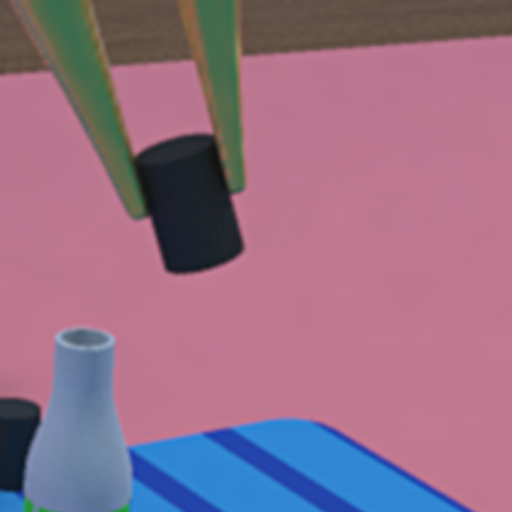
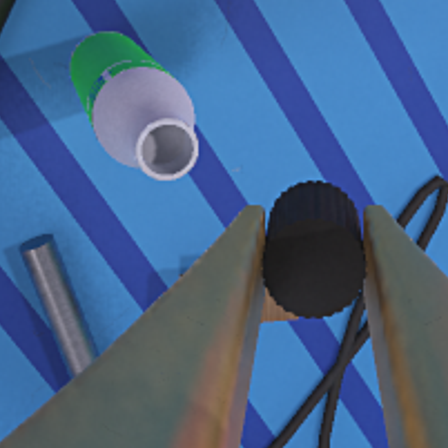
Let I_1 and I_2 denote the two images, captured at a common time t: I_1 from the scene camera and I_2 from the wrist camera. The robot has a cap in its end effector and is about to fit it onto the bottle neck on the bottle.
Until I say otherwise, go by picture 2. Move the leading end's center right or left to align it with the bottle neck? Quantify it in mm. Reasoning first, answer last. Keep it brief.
Leading end at (313, 224), bottle neck at (167, 149)
Gap along the axis ≈ 22.5 mm
Pushed straight on, it lands at (279, 191)
Its miss has a component of 111.5 px right
Scale that way ≈ 4.76 px/mm
Offset = 111.5 / 4.76 = 23.4 mm
So: left, 23.4 mm

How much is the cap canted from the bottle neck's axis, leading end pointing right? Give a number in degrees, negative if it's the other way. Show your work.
Leading end at (313, 224)
20 mm back along its center line: (313, 261)
If it were straight, that would be at (352, 261)
The difference has a component of 36.5 px left
At about 5.69 px/mm, that's 36.5 / 5.69 = 6.4 mm
Its rear end leans asin(6.4 / 20) = 19° that way, so its leading end points right
So: 19

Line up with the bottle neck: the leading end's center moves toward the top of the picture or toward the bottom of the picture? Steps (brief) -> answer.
Leading end at (313, 224), bottle neck at (167, 149)
Gap along the axis ≈ 22.5 mm
Pushed straight on, it lands at (279, 191)
Its miss has a component of 51.2 px toward the bottom of the picture
Scale that way ≈ 4.69 px/mm
Offset = 51.2 / 4.69 = 10.9 mm
So: up
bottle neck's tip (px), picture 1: (85, 338)
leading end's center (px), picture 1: (204, 258)
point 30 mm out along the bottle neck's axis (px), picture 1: (91, 200)
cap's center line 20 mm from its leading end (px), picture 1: (179, 165)
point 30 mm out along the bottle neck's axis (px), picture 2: (197, 190)
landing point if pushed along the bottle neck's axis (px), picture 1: (197, 361)
